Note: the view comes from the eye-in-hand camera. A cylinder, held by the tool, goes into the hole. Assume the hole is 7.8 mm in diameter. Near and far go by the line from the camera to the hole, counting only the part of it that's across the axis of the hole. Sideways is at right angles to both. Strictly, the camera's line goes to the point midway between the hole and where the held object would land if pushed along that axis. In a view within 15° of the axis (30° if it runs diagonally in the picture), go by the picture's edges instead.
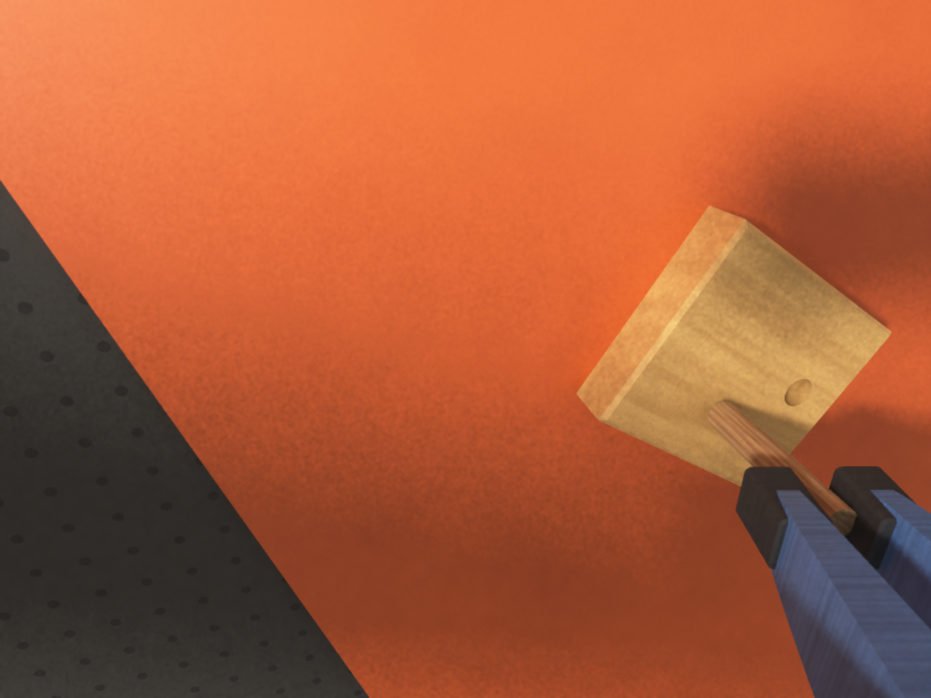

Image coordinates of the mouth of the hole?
[798, 392]
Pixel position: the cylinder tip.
[721, 414]
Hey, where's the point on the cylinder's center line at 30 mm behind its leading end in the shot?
[807, 494]
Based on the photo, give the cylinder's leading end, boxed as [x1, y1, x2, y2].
[707, 401, 735, 426]
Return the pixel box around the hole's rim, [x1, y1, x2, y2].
[784, 378, 811, 406]
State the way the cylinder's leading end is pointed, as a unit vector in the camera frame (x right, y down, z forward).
[-0.19, -0.43, 0.88]
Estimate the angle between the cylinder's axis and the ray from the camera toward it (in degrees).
46 degrees
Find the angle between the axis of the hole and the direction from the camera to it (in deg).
52 degrees
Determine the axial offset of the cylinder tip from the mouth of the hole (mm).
2 mm
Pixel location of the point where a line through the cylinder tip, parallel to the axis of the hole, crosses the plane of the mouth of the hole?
[716, 410]
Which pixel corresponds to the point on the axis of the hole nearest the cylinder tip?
[803, 396]
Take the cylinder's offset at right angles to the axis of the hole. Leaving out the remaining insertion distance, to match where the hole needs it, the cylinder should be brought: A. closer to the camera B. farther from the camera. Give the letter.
B
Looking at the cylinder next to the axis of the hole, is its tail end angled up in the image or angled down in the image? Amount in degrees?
Down, 2 degrees
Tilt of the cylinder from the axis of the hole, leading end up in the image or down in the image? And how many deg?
Up, 2 degrees
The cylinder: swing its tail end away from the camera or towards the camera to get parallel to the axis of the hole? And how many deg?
Away, 3 degrees
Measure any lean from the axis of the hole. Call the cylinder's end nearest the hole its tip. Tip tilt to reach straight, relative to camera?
3° toward the camera.
